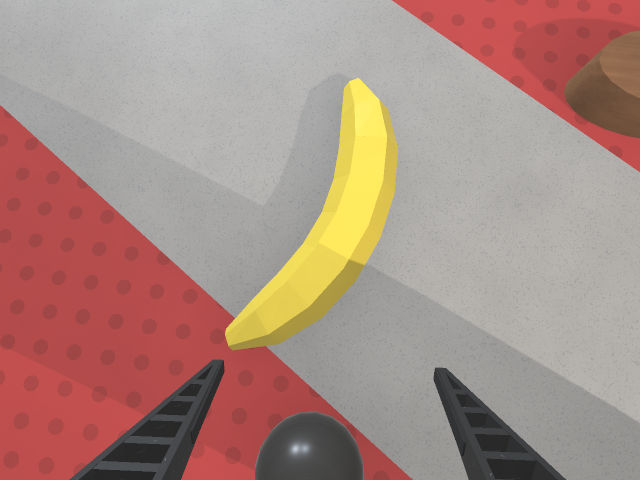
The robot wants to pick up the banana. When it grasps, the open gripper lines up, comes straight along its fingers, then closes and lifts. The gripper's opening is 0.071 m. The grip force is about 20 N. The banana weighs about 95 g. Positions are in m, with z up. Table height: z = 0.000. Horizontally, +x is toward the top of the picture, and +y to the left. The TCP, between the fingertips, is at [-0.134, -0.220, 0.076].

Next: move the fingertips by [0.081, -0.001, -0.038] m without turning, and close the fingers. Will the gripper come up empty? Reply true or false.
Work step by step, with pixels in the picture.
Open fingertips: [256, 176] and [404, 179]
Their height above the table: 0.038 m
Way in: clear.
Between the pads: nothing. They close 0.008 m short of it.
Answer: true
